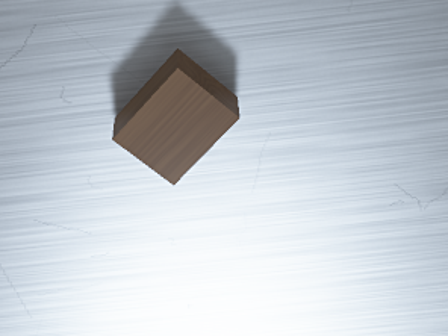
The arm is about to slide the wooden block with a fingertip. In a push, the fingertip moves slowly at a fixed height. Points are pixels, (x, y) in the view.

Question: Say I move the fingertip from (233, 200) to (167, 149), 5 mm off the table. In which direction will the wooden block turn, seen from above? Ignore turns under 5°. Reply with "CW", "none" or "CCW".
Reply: CW
